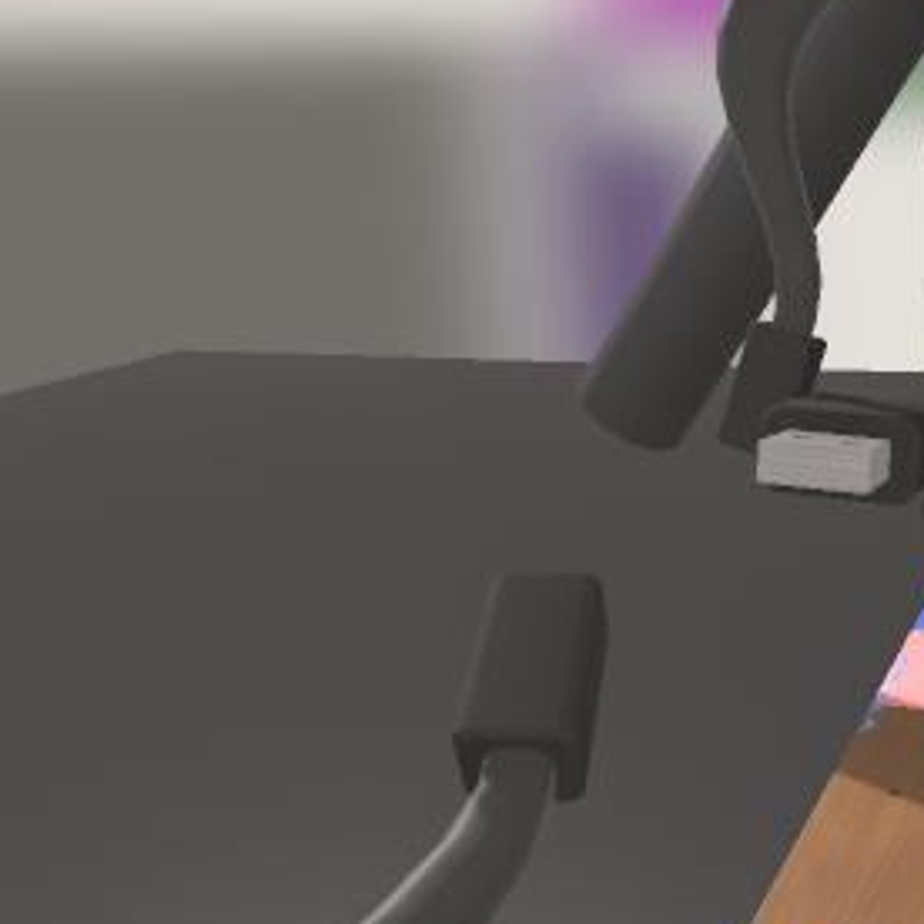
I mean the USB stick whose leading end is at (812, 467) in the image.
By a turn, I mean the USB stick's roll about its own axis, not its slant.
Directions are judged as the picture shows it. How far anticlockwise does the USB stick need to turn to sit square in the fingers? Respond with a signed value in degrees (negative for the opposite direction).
-14
